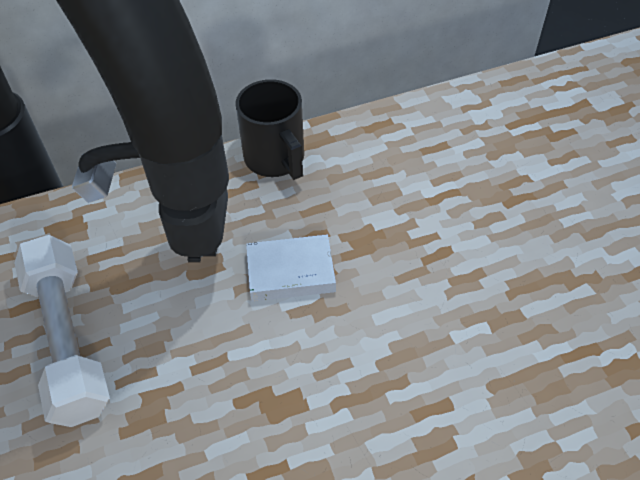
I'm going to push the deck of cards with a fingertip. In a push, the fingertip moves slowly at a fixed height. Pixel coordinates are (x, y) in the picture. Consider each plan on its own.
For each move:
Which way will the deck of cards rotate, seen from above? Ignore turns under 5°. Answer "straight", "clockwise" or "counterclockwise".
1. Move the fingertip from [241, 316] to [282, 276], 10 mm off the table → clockwise
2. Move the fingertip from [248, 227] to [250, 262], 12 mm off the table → counterclockwise
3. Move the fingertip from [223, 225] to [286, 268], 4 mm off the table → counterclockwise
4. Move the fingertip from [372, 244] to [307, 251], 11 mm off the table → counterclockwise
